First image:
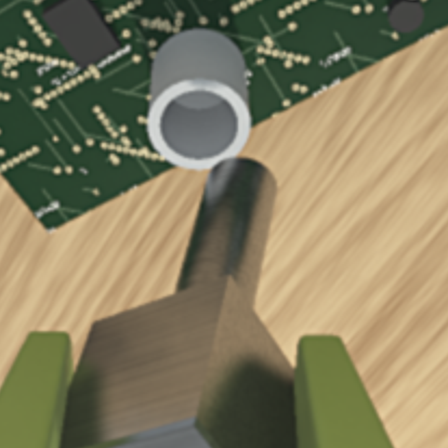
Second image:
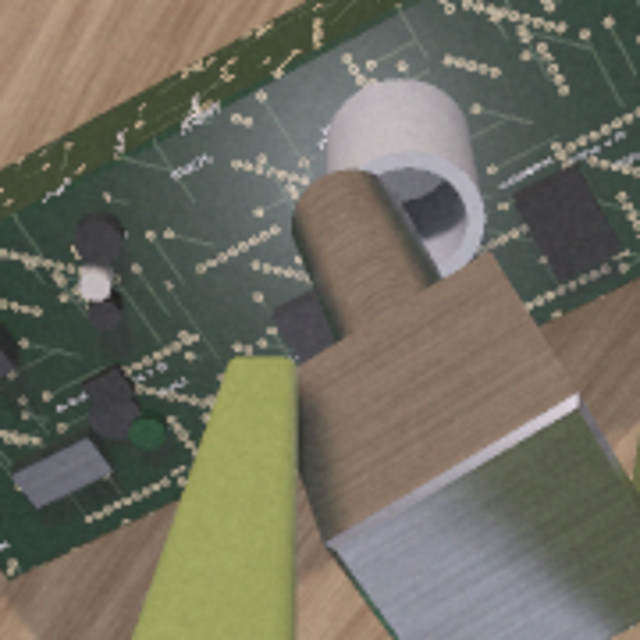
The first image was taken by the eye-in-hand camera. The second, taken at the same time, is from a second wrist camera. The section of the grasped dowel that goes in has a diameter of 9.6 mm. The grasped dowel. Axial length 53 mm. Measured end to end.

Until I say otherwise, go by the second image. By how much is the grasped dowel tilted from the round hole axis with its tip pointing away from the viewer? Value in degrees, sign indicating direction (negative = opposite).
2
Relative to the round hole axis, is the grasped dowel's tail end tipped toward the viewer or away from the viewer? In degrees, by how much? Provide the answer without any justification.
2° toward
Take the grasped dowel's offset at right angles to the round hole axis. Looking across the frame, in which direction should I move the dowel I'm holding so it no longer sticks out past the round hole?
To the right.
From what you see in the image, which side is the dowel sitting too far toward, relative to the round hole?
The left
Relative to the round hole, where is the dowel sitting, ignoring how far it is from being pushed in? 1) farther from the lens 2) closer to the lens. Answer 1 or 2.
2
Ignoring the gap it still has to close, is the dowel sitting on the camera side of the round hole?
Yes
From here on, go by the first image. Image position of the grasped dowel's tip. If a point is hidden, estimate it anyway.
[241, 186]
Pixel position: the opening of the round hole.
[198, 125]
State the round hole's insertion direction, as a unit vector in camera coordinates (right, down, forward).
[0.02, -0.60, 0.80]
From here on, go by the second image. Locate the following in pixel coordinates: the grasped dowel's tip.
[347, 221]
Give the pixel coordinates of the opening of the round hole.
[406, 222]
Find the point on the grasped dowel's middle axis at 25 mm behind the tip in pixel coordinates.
[413, 359]
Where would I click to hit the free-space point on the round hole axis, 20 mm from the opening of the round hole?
[419, 335]
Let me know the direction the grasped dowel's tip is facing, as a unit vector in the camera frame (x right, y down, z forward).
[-0.17, -0.48, 0.86]
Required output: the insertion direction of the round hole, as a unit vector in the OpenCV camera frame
[0.00, -0.53, 0.85]
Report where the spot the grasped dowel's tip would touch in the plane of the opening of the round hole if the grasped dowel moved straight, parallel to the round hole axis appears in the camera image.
[344, 176]
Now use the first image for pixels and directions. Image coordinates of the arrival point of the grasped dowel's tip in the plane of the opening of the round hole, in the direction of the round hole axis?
[239, 153]
